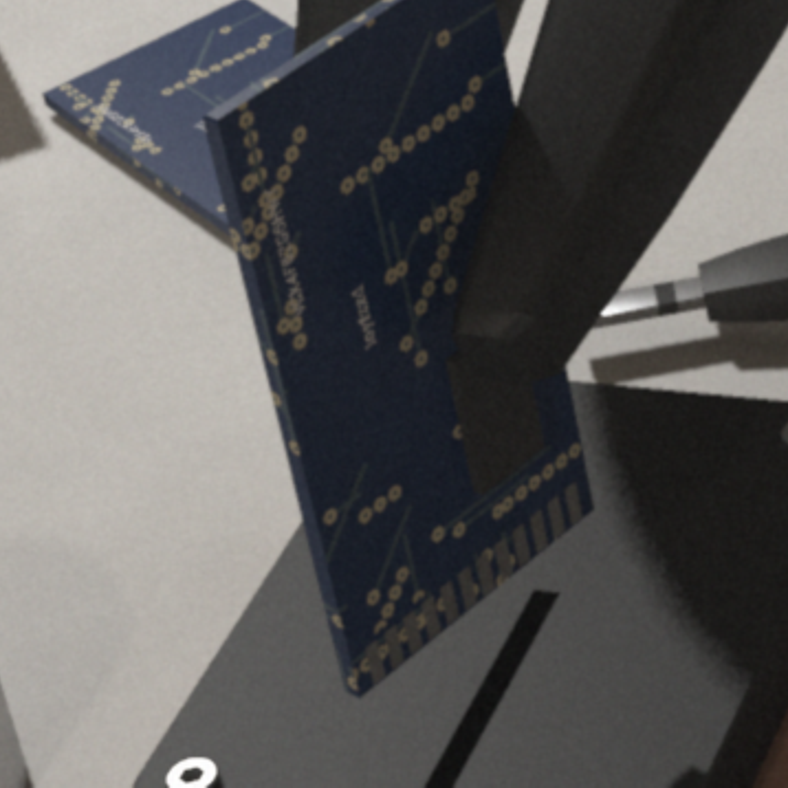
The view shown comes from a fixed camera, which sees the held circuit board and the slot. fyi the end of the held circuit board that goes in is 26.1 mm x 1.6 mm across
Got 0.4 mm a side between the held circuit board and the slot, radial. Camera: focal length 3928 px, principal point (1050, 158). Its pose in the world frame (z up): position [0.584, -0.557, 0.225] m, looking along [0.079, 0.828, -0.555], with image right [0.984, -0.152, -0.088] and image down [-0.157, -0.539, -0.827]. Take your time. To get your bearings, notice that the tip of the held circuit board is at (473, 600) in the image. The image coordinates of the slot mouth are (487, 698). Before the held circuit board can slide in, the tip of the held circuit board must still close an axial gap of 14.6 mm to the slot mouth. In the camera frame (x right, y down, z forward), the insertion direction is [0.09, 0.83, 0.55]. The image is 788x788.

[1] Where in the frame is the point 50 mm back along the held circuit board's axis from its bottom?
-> (353, 56)
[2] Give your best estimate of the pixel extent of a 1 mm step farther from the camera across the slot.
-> 8.0
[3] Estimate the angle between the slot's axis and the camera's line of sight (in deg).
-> 50 deg
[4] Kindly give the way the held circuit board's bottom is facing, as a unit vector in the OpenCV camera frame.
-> [0.09, 0.83, 0.55]
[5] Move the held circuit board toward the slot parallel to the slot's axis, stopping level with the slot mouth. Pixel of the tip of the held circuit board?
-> (504, 740)
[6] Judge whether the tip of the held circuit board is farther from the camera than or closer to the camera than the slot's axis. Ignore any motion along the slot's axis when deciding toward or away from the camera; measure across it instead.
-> Closer
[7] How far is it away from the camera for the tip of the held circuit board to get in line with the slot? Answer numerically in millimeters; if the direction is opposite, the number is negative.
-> 5
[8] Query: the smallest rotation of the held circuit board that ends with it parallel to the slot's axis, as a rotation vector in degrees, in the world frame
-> [0, 0, 0]
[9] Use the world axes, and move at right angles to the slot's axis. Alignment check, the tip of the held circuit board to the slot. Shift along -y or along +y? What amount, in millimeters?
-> +y, 5 mm
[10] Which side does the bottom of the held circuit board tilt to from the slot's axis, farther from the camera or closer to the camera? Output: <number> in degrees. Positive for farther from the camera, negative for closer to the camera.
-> 0
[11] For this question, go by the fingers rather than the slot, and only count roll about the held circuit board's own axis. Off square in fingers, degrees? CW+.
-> +22°
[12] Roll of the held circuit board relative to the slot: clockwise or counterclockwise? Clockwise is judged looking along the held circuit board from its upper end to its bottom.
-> Clockwise
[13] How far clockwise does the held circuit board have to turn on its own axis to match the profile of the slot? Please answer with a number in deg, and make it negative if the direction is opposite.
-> -22
